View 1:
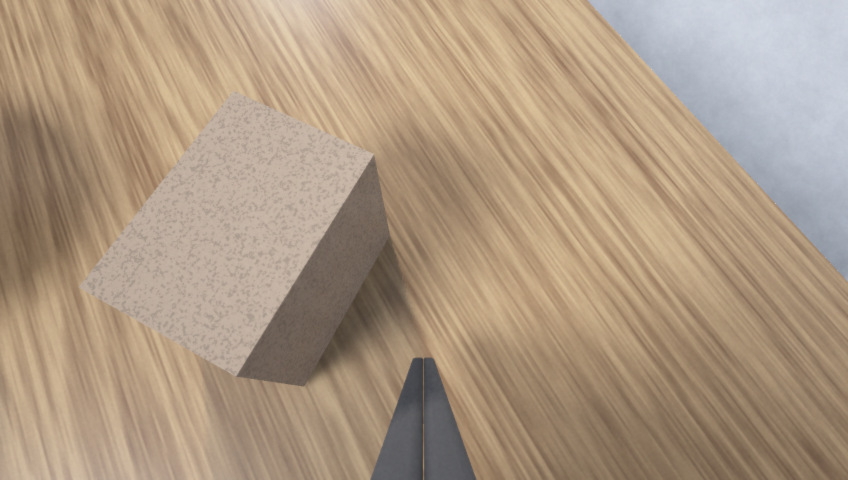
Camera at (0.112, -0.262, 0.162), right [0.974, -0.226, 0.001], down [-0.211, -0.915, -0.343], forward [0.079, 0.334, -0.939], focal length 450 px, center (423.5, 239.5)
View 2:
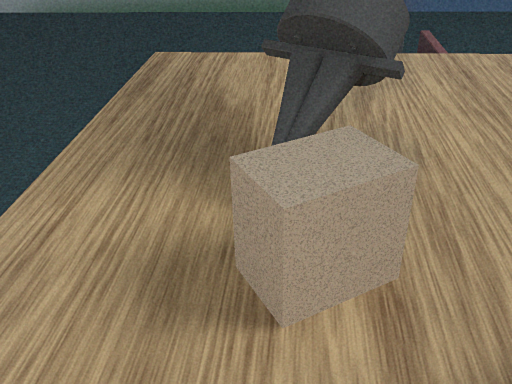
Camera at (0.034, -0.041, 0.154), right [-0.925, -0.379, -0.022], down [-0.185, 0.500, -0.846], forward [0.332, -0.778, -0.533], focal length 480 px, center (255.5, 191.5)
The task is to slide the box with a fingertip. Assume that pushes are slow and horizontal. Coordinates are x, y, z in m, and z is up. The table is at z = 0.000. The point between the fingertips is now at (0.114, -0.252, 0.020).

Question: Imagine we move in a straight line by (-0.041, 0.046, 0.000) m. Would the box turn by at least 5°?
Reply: No

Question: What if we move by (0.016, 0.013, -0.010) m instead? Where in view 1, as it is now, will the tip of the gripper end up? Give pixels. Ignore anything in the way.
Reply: (460, 317)

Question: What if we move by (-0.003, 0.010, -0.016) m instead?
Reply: (407, 342)

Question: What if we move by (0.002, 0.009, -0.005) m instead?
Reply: (423, 336)

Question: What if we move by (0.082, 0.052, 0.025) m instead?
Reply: (646, 124)
